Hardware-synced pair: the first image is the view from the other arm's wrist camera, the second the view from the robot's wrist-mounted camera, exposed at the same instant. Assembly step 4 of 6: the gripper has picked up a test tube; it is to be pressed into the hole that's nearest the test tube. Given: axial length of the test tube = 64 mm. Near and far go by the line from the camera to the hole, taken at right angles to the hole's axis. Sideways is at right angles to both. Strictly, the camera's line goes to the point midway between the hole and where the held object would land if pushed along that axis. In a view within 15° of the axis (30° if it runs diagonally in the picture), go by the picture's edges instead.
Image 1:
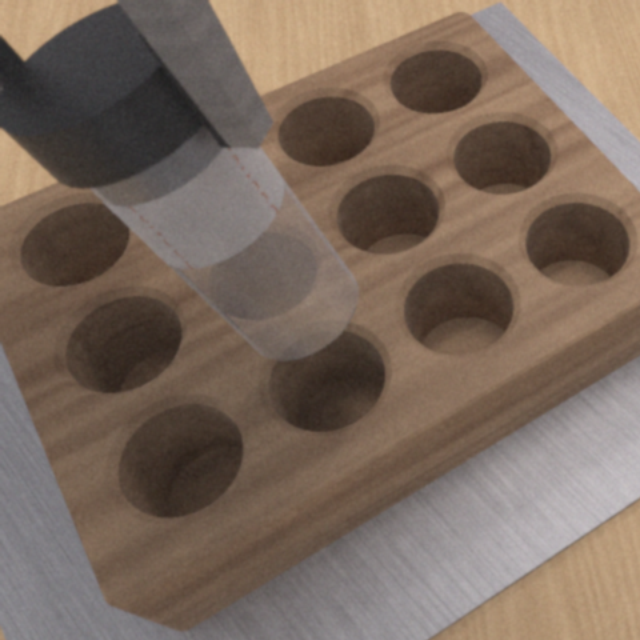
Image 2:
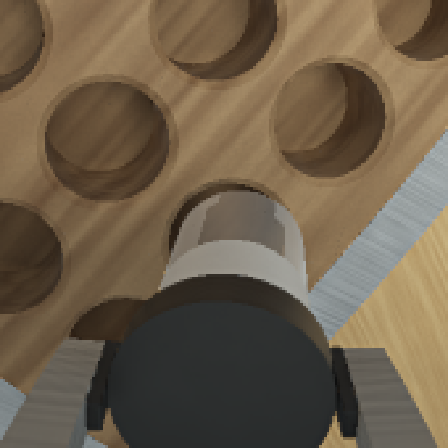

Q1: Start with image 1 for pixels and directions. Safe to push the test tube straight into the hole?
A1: No. Tilt the test tube's tail end 11° to the right and 12° toward the viewer, pivoting on its tip. Move the test tube 2.5 mm to the left and 5.5 mm toward the viewer. Then push it straight in.
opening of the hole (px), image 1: [325, 375]
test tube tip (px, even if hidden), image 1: [305, 312]
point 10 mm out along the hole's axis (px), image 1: [314, 355]
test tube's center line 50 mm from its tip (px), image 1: [153, 136]
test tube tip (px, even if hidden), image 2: [240, 248]
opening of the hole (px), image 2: [229, 242]
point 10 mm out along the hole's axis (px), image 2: [239, 257]
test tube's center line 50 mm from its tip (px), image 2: [226, 356]
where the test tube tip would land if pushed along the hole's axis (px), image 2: [221, 220]
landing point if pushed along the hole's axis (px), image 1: [326, 354]
